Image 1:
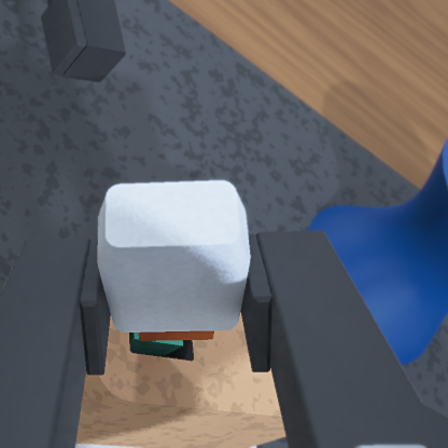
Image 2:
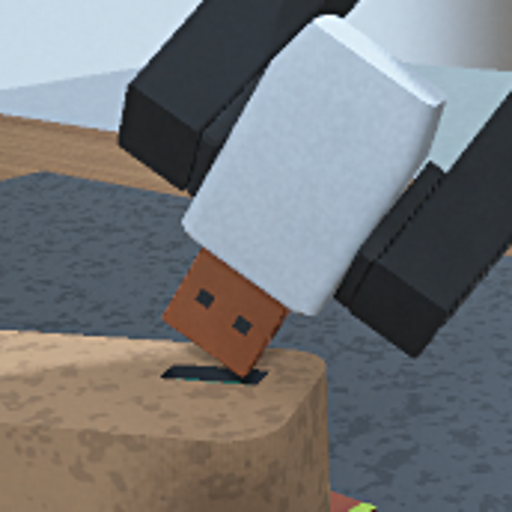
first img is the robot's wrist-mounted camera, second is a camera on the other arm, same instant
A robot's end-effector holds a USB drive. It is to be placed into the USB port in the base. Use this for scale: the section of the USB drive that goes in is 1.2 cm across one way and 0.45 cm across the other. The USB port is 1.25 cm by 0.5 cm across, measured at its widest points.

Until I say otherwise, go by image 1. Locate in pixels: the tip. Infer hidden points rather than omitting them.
(175, 327)
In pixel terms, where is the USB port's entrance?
(161, 342)
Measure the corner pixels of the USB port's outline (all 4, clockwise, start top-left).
(128, 322), (191, 332), (194, 361), (129, 352)
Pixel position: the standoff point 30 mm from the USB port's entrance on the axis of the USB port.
(277, 275)
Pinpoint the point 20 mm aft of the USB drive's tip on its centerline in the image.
(173, 278)
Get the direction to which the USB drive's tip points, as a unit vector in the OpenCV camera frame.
[0.08, 0.55, 0.83]
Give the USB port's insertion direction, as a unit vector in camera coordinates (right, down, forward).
[-0.48, 0.49, 0.72]
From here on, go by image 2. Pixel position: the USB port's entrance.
(214, 374)
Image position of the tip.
(208, 343)
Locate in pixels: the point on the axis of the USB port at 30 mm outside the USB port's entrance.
(197, 122)
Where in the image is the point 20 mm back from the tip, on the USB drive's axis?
(291, 207)
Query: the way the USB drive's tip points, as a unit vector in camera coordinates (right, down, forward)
[-0.50, 0.71, 0.49]
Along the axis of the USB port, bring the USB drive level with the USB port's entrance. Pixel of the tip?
(210, 377)
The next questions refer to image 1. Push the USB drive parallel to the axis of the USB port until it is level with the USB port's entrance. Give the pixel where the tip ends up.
(161, 335)
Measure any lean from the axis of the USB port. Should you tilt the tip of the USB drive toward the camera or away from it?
toward
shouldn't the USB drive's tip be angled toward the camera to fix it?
yes
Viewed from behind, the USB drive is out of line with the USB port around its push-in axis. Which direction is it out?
Clockwise
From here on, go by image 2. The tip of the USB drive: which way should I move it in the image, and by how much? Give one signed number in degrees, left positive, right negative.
-30.7°
